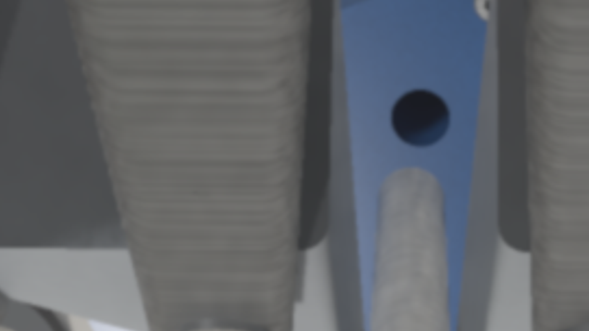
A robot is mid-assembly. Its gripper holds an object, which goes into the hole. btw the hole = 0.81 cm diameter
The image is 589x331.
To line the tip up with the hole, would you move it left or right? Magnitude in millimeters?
0.3 mm right

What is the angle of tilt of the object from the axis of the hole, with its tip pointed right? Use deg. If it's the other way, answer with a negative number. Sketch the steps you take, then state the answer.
Tip at (410, 199)
30 mm back along its center line: (410, 314)
If it were straight, that would be at (399, 328)
The difference has a component of 9.4 px right
At about 10.09 px/mm, that's 9.4 / 10.09 = 0.9 mm
Its back end leans asin(0.9 / 30) = 2° that way, so its tip points left
So: -2

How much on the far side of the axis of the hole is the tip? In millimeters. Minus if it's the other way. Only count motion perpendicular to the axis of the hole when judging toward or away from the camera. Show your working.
Tip at (410, 199), hole at (420, 118)
Gap along the axis ≈ 33.8 mm
Pushed straight in, it lands at (420, 91)
Its miss has a component of 26.7 px closer to the camera
Scale that way ≈ 7.24 px/mm
Offset = 26.7 / 7.24 = 3.7 mm
So: -3.7
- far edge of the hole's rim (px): (418, 146)
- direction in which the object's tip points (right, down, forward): [0.00, -0.56, 0.83]
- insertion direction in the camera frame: [0.04, -0.61, 0.79]
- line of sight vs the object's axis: 22°
